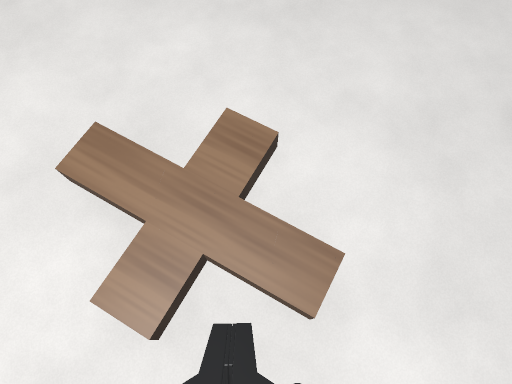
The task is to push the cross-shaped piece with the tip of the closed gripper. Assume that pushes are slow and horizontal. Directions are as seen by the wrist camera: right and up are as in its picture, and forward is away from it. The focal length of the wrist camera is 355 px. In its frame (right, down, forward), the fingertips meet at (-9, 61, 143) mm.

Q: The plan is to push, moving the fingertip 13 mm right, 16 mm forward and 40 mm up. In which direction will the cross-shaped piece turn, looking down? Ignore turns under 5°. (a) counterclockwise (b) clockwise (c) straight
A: a
